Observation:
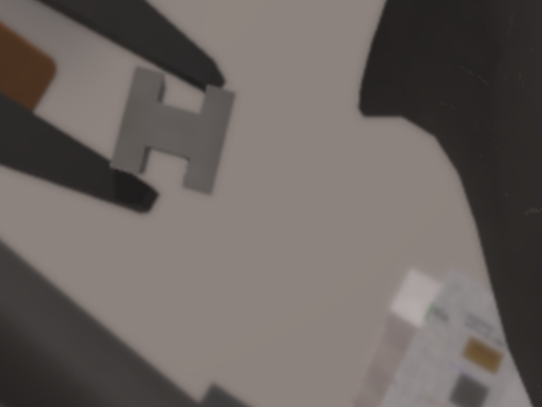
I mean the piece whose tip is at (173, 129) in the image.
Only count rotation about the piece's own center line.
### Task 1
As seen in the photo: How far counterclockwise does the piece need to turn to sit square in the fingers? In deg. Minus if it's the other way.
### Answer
-16
